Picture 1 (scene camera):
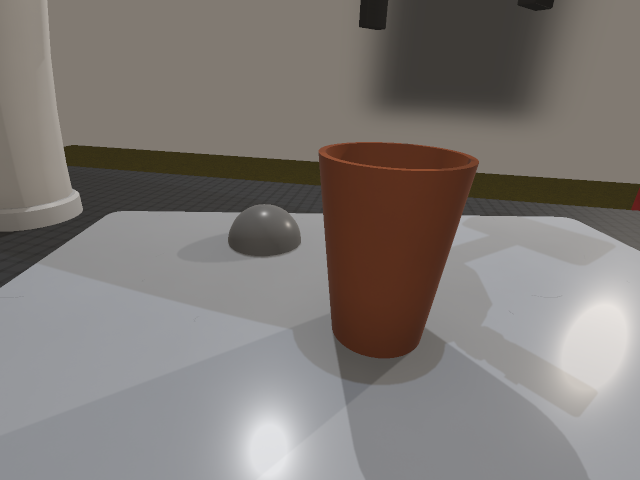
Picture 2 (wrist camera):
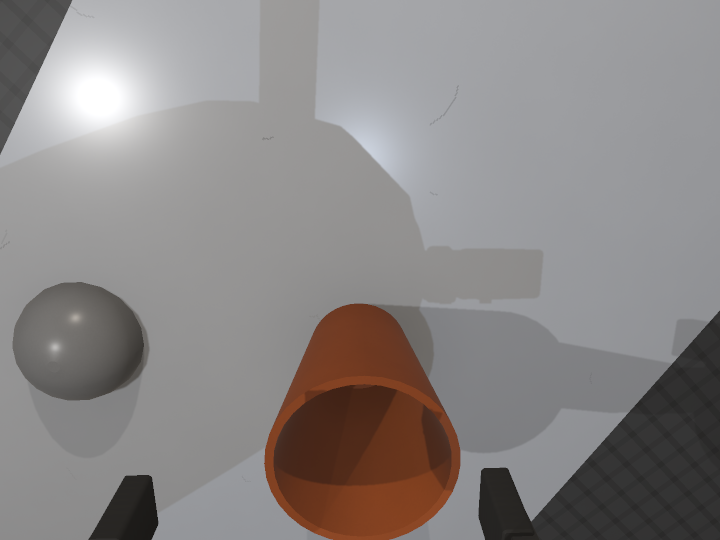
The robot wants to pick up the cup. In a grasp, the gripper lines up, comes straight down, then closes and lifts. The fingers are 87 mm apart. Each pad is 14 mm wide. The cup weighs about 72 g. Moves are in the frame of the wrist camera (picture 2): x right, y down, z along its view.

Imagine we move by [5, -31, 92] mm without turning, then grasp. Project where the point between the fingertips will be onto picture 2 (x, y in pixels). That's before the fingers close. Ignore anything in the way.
[344, 339]

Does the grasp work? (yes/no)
no
